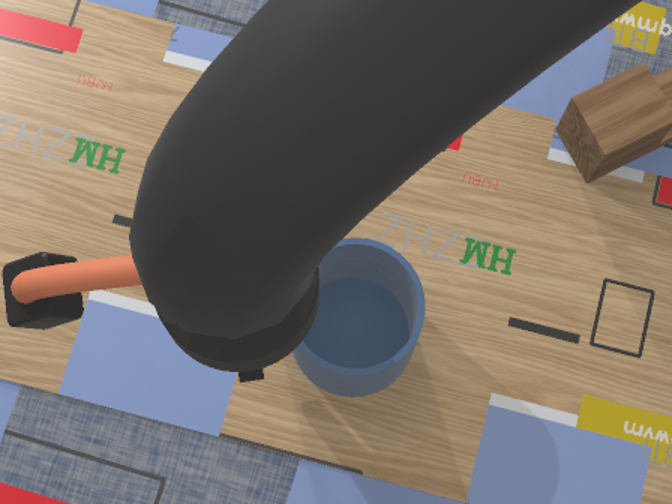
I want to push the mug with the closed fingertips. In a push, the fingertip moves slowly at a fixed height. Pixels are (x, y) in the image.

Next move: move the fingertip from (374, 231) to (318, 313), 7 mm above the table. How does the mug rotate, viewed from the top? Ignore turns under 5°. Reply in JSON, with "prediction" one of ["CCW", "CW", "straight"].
{"prediction": "CCW"}
